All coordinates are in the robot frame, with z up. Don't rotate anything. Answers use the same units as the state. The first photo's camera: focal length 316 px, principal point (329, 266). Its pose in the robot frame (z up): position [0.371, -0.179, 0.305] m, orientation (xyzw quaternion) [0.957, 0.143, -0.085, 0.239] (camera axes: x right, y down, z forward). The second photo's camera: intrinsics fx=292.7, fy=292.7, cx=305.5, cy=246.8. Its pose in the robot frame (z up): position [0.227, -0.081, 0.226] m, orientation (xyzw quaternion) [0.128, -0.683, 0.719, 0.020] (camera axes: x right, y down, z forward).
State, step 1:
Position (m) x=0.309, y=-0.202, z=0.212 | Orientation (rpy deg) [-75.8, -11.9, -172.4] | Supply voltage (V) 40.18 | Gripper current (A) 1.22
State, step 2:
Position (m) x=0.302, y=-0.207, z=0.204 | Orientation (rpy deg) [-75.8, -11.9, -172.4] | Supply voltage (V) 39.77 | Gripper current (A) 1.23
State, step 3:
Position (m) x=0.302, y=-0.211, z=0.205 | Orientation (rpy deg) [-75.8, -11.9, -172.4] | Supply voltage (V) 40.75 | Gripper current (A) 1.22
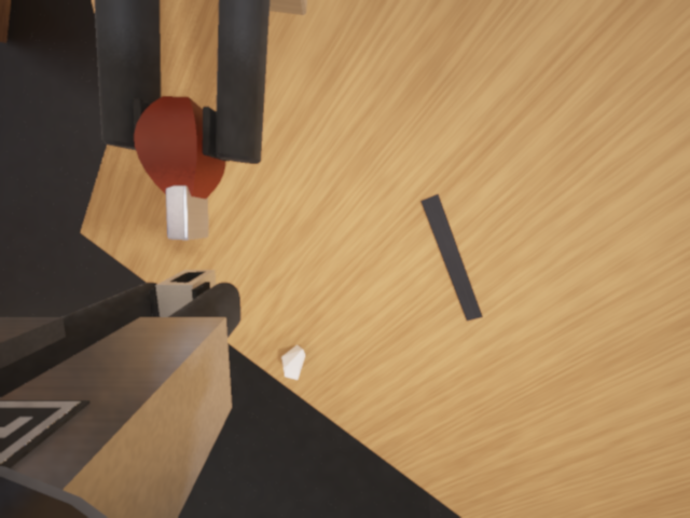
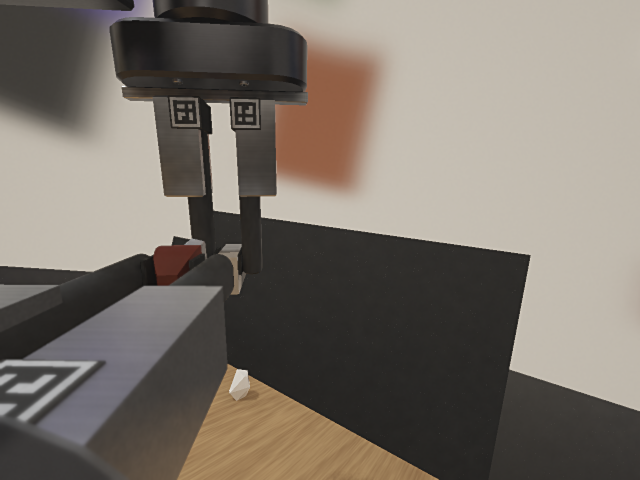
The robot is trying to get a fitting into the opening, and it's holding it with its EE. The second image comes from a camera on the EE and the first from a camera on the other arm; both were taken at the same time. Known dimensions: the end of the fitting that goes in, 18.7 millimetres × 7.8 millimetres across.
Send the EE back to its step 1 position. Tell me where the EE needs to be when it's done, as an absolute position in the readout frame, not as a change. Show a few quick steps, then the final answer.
Now at x=0.302, y=-0.211, z=0.205
Move by x=0.007, y=0.009, z=0.007
x: 0.302 + 0.007 = 0.309
y: -0.211 + 0.009 = -0.202
z: 0.205 + 0.007 = 0.212
Answer: x=0.309, y=-0.202, z=0.212
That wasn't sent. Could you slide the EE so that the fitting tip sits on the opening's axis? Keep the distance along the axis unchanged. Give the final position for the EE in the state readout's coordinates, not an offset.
x=0.289, y=-0.219, z=0.189
